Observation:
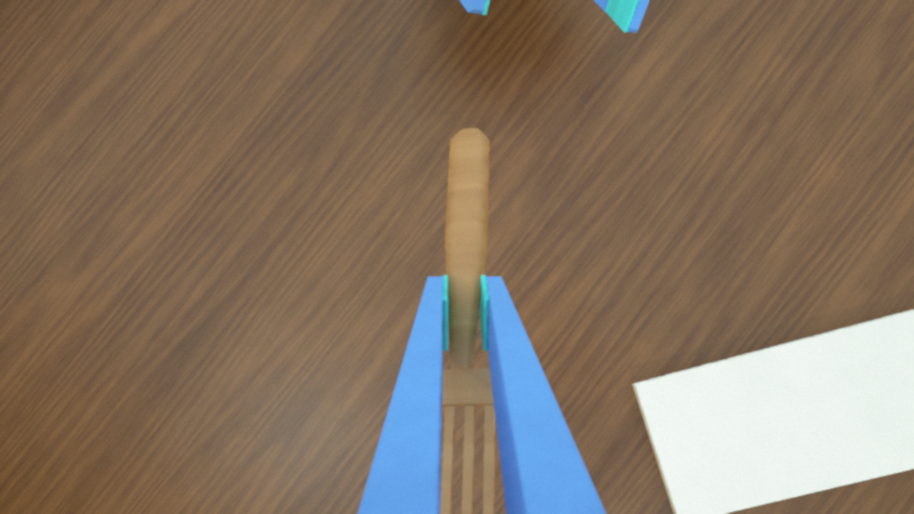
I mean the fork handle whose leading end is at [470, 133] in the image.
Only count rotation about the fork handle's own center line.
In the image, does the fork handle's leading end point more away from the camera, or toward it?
away

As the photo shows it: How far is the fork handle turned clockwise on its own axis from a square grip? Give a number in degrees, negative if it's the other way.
-11.4

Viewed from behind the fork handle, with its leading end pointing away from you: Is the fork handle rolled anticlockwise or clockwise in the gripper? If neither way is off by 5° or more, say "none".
anticlockwise

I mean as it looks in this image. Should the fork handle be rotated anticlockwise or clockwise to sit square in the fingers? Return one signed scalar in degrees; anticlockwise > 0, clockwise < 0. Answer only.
-11.4
